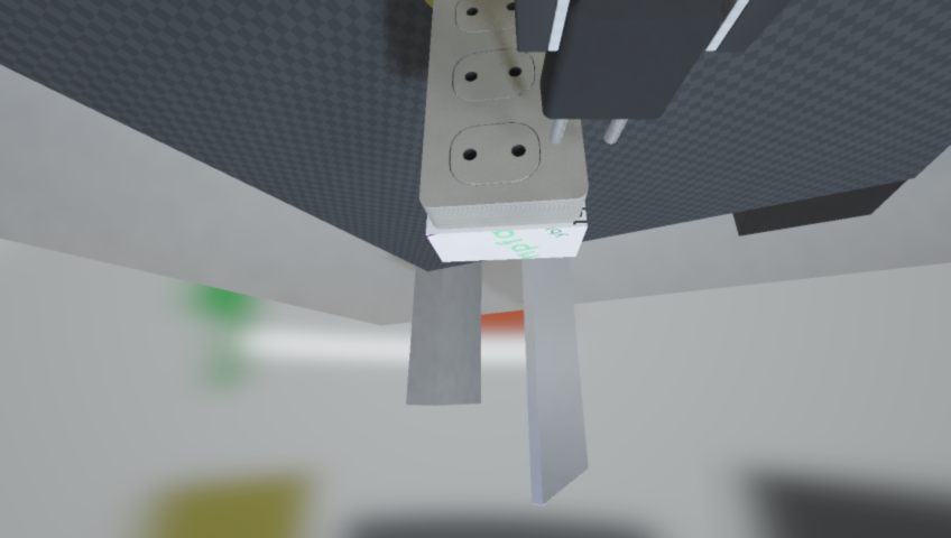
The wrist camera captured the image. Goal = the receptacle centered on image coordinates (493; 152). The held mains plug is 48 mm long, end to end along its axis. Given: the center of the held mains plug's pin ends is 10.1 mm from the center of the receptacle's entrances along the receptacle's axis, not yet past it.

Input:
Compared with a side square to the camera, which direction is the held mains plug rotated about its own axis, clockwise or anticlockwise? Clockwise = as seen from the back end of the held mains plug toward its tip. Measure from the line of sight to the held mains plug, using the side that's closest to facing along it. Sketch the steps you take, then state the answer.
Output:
Across its tip, its midline runs from [548, 139] to [615, 139]
Square to the camera, that would run from [550, 129] to [615, 150]
So it's rolled about 23° anticlockwise
Final answer: anticlockwise

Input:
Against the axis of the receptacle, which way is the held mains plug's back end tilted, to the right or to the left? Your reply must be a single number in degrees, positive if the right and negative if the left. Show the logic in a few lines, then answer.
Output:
Tip at [582, 139]
30 mm back along its center line: [614, 58]
If it were straight, that would be at [600, 62]
The difference has a component of 14.9 px to the right
At about 3.95 px/mm, that's 14.9 / 3.95 = 3.8 mm
Its back end leans asin(3.8 / 30) = 7° that way, so its tip points to the left
Final answer: 7

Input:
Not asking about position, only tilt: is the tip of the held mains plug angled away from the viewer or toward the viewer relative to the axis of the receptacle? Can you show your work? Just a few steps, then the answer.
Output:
Tip at [582, 139]
30 mm back along its center line: [614, 58]
If it were straight, that would be at [600, 62]
The difference has a component of 3.8 px away from the viewer
At about 2.81 px/mm, that's 3.8 / 2.81 = 1.4 mm
Its back end leans asin(1.4 / 30) = 3° that way, so its tip points toward the viewer
Final answer: toward

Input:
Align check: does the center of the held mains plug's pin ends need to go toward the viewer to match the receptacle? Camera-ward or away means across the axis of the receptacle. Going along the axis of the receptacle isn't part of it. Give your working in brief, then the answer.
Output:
Tip at [582, 139], receptacle at [493, 152]
Gap along the axis ≈ 10.1 mm
Pushed straight in, it lands at [577, 158]
Its miss has a component of 6.0 px toward the viewer
Scale that way ≈ 2.18 px/mm
Offset = 6.0 / 2.18 = 2.8 mm
Final answer: no
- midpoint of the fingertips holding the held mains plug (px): [626, 31]
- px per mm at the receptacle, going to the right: 2.5
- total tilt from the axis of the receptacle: 8°
